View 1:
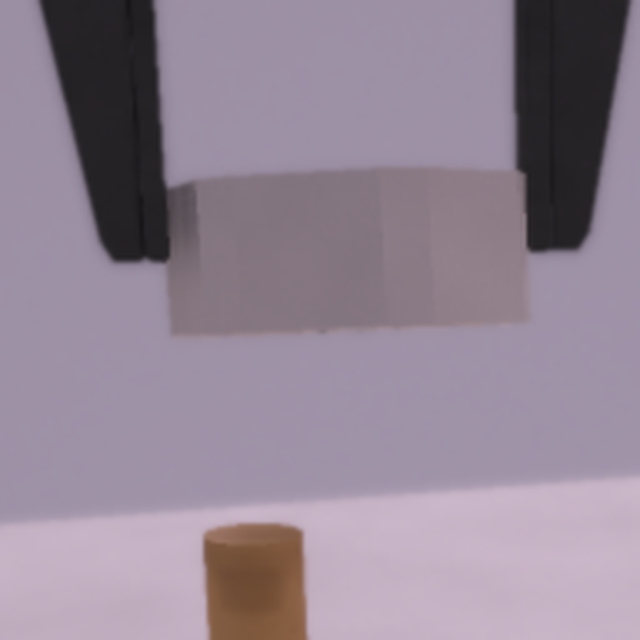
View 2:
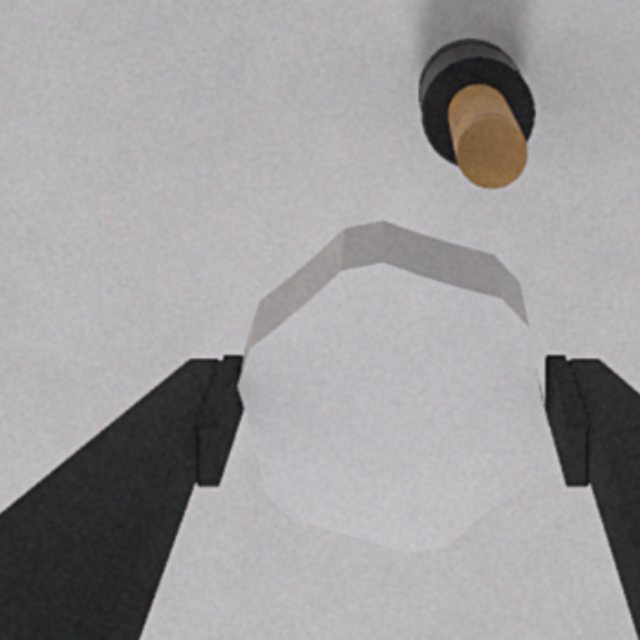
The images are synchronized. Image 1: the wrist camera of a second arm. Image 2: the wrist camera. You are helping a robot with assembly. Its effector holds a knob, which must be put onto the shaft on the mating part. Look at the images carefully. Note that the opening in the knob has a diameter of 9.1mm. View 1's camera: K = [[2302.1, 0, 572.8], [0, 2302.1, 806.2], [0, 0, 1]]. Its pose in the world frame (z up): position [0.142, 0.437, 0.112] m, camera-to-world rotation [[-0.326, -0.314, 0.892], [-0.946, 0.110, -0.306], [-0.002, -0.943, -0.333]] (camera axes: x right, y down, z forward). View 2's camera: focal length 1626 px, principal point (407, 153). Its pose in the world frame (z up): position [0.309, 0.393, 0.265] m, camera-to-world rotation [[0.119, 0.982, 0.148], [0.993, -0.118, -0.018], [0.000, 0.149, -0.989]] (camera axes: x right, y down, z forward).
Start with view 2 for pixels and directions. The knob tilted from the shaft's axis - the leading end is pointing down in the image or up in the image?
up

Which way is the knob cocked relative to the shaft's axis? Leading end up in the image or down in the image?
up

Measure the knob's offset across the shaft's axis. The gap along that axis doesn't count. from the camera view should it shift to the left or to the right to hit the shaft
to the right

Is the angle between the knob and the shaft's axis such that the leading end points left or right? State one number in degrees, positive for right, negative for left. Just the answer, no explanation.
-0.7

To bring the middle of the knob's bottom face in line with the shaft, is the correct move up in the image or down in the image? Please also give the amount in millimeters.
up, 22.0 mm

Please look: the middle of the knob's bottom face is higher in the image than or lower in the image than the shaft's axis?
lower

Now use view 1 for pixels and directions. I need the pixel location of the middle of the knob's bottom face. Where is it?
(351, 331)

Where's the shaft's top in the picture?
(253, 533)

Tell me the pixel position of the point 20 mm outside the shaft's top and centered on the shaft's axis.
(241, 302)

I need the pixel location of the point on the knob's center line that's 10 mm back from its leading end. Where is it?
(344, 223)

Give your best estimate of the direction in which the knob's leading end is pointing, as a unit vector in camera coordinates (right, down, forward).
[0.04, 0.98, 0.20]

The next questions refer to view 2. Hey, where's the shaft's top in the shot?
(492, 153)

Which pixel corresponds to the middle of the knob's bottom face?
(395, 359)

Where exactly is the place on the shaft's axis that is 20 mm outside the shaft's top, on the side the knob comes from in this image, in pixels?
(501, 180)

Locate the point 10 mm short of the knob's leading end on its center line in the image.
(395, 396)

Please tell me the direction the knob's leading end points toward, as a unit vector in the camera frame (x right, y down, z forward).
[-0.01, -0.29, 0.96]

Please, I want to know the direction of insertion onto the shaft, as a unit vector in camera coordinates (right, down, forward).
[0.00, -0.15, 0.99]

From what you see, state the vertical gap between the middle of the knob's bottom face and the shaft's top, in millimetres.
14.3 mm

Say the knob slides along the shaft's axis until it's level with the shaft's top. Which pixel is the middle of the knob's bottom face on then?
(395, 328)

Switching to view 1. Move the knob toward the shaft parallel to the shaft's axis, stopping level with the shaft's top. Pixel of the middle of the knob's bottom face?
(356, 479)

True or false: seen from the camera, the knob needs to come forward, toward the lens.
True

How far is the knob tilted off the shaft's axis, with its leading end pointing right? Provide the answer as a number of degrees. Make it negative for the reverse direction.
1.5
